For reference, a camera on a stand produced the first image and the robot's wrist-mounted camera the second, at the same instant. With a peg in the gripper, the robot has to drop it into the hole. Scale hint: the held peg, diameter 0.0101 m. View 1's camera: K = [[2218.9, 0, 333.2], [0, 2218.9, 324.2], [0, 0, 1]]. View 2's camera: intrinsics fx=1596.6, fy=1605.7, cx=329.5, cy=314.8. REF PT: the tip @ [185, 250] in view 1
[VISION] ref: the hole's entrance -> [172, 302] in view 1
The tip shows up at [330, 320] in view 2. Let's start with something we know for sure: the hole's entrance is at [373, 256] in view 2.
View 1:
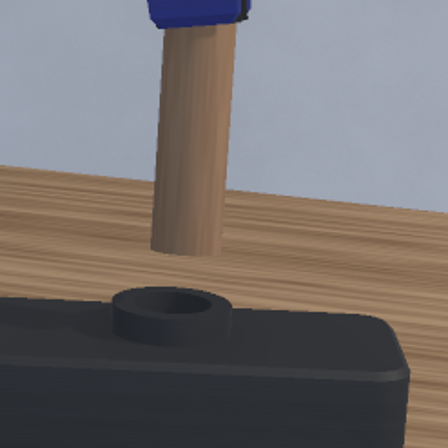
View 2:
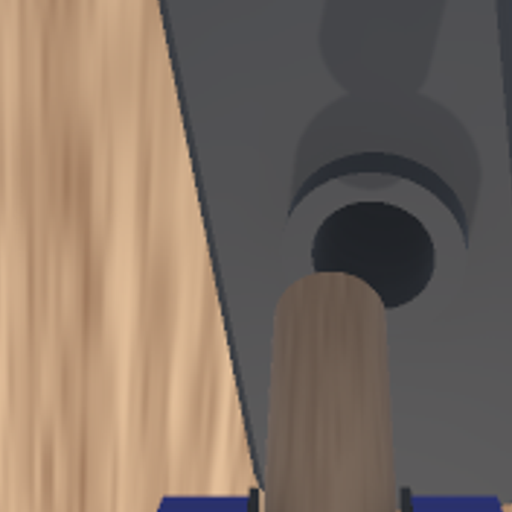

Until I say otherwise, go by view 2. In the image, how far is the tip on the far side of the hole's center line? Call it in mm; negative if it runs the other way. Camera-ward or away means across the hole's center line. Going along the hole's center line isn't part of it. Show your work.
View 2: tip at [330, 320], hole at [373, 256]
View 1: tip at [185, 250], hole at [172, 302]
Let g be the gap along the axis, d the offset away from view 2's camera, and s the offset to the right in view 2
s ≈ -2.8 mm
In view 2 it looks 6.3 mm out along the axis: 0.5 g + 0.87 d + 0.02 s = 6.3
In view 1 it looks 7.5 mm out along the axis: 0.96 g - 0.07 d + 0.26 s = 7.5
Solving: g = 8.7 mm, d = 2.3 mm
So: 2.3
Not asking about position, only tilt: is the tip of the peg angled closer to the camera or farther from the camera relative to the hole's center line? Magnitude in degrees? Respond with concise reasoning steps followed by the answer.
Tip at [330, 320]
20 mm back along its center line: [330, 453]
If it were straight, that would be at [302, 453]
The difference has a component of 4.4 px closer to the camera
At about 10.15 px/mm, that's 4.4 / 10.15 = 0.4 mm
Its rear end leans asin(0.4 / 20) = 1° that way, so its tip points farther from the camera
So: 1° farther
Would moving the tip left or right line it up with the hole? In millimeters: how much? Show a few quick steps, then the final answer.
Tip at [330, 320], hole at [373, 256]
Gap along the axis ≈ 8.7 mm
Pushed straight in, it lands at [340, 272]
Its miss has a component of 29.7 px left
Scale that way ≈ 10.62 px/mm
Offset = 29.7 / 10.62 = 2.8 mm
So: 2.8 mm right
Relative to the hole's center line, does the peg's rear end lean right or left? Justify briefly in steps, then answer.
Tip at [330, 320]
20 mm back along its center line: [330, 453]
If it were straight, that would be at [302, 453]
The difference has a component of 27.1 px right
At about 12.61 px/mm, that's 27.1 / 12.61 = 2.1 mm
Its rear end leans asin(2.1 / 20) = 6° that way, so its tip points left
So: right
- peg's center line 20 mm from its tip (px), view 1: [195, 110]
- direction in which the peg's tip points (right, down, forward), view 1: [-0.08, 0.98, 0.17]
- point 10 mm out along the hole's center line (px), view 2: [363, 312]
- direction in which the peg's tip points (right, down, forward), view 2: [0.00, -0.52, 0.85]
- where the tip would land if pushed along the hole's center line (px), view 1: [182, 309]
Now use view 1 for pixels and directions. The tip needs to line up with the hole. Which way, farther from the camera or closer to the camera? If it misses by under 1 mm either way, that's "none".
farther
